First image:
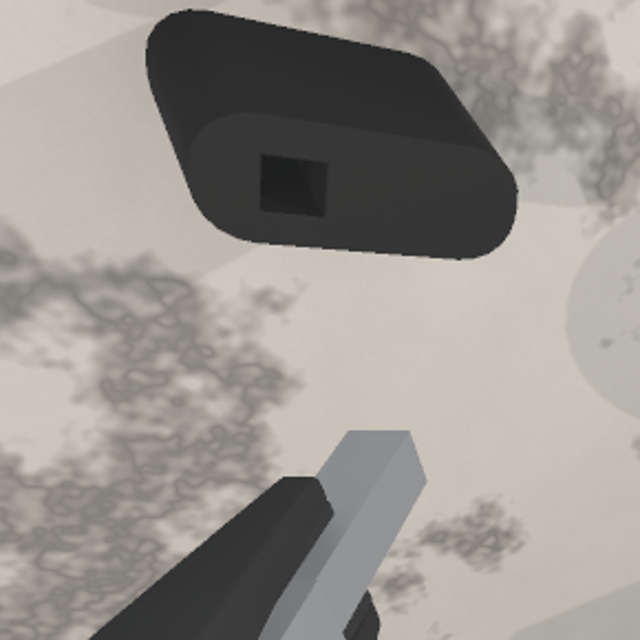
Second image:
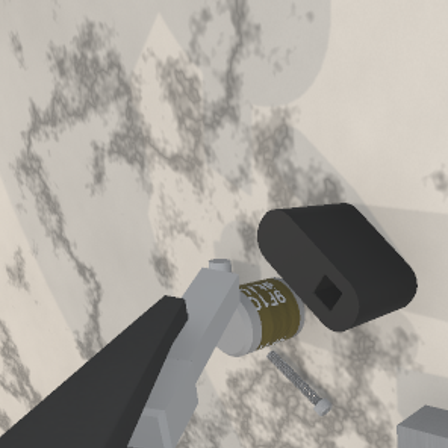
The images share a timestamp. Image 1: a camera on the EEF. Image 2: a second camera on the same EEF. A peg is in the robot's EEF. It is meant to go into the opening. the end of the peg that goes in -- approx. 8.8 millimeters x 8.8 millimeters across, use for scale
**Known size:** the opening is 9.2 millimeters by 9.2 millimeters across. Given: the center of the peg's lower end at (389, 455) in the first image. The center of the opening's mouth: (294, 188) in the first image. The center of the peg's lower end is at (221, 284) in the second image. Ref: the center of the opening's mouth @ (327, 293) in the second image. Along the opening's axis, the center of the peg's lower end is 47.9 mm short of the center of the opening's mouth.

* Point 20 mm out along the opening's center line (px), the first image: (327, 256)
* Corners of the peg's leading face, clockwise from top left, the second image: (202, 266), (238, 273), (240, 301), (205, 295)
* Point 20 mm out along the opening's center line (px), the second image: (284, 305)
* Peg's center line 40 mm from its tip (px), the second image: (154, 395)
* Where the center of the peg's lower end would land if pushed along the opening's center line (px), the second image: (343, 257)
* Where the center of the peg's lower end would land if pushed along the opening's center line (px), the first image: (305, 275)

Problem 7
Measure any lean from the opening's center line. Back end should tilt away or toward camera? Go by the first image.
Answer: away

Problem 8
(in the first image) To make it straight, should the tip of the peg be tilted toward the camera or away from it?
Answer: The tip should be tilted 15.1° toward the camera.

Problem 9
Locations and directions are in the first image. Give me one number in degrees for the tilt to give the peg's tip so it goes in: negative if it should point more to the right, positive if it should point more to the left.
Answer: +31.0°

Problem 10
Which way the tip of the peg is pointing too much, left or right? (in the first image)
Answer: It points too much to the right.

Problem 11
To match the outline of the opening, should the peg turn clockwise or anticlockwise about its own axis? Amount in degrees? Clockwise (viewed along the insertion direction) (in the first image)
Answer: Clockwise, 22.4 degrees

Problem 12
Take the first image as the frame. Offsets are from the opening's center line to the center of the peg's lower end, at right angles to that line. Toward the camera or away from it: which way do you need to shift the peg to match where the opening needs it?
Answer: Toward

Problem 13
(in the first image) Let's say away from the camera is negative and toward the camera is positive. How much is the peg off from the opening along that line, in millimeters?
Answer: -14.7 mm
